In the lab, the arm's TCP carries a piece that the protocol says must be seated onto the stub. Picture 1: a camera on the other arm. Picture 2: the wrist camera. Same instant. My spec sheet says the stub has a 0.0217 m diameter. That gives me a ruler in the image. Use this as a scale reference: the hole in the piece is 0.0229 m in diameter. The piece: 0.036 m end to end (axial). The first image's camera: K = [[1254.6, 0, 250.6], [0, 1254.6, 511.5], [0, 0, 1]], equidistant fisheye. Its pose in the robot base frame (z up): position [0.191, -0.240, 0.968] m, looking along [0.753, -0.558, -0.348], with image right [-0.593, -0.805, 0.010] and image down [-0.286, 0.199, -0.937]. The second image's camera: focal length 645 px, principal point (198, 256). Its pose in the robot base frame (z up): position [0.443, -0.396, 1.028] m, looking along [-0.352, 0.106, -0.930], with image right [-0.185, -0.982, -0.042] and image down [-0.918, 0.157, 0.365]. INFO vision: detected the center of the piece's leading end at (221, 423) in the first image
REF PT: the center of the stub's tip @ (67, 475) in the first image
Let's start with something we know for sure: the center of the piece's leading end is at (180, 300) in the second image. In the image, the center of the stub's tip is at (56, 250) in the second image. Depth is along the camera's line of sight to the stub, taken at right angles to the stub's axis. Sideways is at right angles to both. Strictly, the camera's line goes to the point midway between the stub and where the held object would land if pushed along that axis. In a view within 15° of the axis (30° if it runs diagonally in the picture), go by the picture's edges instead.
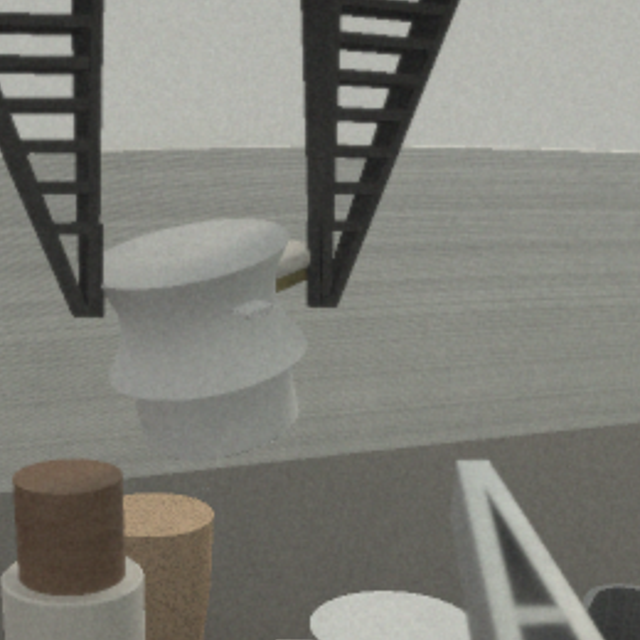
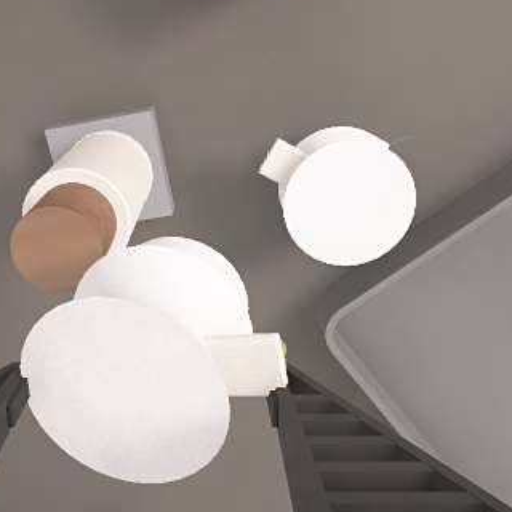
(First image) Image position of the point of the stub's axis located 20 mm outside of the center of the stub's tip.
(63, 376)
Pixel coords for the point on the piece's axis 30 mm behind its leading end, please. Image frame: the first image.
(192, 280)
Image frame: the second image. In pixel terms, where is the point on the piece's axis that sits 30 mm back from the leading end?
(132, 377)
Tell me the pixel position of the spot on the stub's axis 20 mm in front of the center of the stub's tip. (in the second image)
(32, 285)
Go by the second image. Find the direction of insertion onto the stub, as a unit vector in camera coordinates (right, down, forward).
[0.04, -0.37, 0.93]
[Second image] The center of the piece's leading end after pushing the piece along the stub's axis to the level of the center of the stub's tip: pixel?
(183, 283)
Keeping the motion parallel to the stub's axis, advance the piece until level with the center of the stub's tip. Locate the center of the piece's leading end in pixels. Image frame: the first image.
(220, 467)
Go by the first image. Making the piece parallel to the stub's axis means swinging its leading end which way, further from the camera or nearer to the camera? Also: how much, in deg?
nearer, 7.7 degrees
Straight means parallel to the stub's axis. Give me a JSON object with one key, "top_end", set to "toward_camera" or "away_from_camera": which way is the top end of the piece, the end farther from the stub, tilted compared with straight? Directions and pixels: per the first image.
{"top_end": "toward_camera"}
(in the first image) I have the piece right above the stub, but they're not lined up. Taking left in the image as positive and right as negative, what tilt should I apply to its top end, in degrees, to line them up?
-10.9°
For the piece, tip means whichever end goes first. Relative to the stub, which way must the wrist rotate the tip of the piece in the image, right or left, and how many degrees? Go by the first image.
Left, 10.9 degrees
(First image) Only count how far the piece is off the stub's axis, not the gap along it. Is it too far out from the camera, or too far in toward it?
Too far out from the camera, 3 mm.
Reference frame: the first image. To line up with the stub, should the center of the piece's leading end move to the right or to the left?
left
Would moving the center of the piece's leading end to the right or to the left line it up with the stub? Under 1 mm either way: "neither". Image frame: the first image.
left
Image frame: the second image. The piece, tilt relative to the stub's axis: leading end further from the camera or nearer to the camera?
nearer
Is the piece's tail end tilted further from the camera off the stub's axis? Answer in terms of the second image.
yes
